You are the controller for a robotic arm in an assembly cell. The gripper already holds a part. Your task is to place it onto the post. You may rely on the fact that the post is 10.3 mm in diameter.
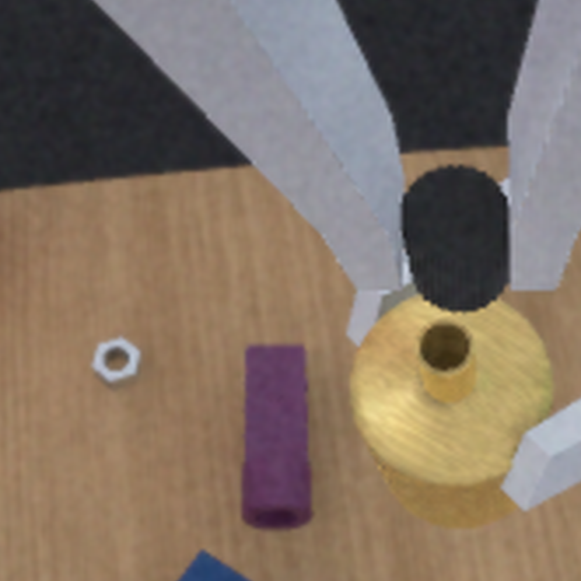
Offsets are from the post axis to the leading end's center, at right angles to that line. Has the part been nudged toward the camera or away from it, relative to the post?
Away from it
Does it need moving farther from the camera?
No.
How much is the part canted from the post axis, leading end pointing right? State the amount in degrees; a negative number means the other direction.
0
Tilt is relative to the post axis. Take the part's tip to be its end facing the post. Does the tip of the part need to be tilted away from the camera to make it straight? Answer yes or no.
yes
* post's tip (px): (444, 346)
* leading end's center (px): (461, 267)
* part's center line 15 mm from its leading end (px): (455, 220)
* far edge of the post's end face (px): (440, 318)
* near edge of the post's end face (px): (448, 375)
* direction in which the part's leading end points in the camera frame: [0.14, 0.35, 0.93]
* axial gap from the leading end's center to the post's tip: 0.026 m
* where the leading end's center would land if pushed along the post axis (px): (466, 318)
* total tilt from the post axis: 7 degrees
